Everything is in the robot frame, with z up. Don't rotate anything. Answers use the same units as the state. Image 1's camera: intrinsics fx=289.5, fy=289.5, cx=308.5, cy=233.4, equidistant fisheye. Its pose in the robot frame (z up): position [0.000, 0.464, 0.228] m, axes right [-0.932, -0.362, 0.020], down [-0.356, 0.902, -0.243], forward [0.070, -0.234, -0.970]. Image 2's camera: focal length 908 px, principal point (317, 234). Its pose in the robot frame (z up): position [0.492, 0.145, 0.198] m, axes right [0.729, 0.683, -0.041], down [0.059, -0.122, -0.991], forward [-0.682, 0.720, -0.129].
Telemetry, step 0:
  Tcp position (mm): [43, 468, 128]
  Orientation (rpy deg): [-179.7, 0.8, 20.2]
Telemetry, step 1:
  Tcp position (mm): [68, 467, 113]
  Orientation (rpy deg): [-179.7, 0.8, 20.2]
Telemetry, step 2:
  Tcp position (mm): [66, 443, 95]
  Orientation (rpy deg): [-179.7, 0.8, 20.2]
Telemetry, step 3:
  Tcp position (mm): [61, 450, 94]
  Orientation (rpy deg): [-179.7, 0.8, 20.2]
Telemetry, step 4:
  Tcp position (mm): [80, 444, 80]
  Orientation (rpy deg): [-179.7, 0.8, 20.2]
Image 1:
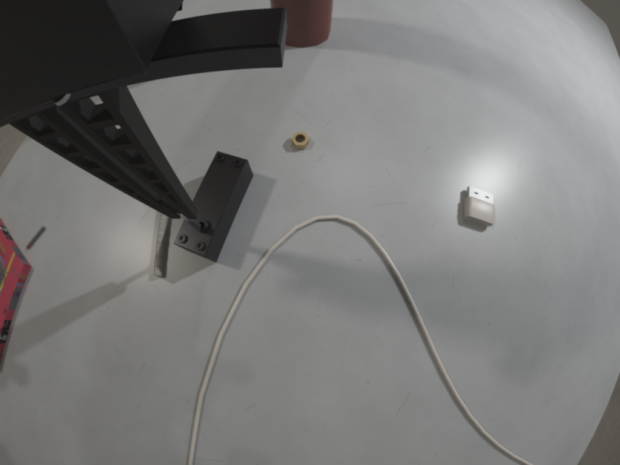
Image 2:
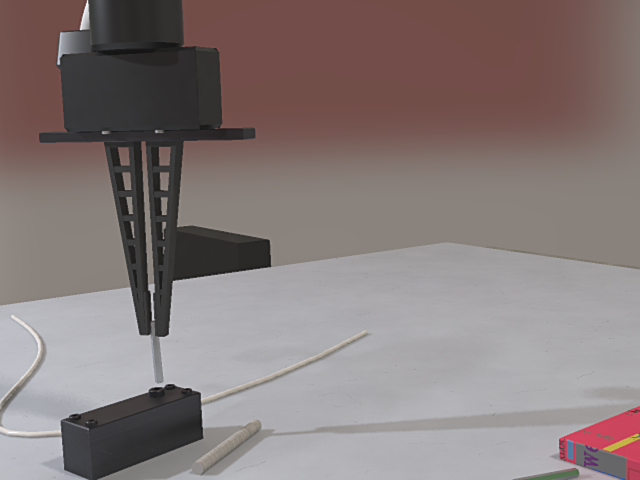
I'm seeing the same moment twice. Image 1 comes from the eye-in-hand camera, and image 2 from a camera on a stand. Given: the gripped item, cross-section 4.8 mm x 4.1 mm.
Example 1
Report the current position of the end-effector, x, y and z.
[80, 444, 80]
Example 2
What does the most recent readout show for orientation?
[-179.7, 0.8, 20.2]
